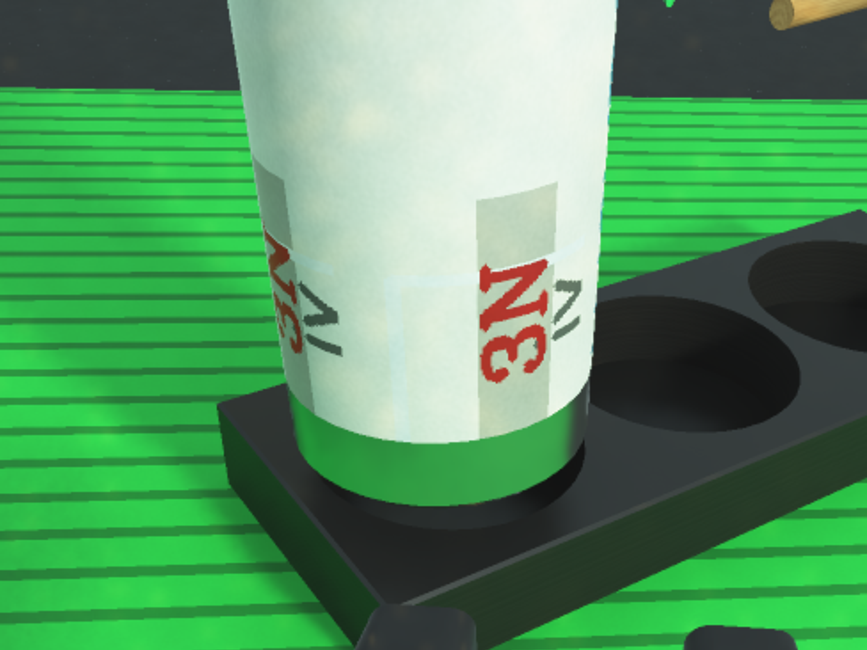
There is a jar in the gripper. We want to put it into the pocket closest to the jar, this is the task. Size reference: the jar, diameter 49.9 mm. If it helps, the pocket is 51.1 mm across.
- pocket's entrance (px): [447, 438]
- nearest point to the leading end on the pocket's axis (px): [448, 397]

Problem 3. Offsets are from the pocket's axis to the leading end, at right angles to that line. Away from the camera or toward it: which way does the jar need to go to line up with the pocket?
away
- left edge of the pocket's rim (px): [308, 433]
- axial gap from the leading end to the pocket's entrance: 8.9 mm
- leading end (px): [441, 427]

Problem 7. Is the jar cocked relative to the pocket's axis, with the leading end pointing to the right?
yes
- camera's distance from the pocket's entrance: 20.0 cm
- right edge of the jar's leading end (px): [573, 425]

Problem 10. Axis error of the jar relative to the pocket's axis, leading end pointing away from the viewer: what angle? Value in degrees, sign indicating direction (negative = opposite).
-2

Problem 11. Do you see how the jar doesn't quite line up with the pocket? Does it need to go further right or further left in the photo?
It needs to go further right.

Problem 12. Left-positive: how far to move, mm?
-1.1 mm
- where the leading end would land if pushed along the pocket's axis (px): [440, 468]
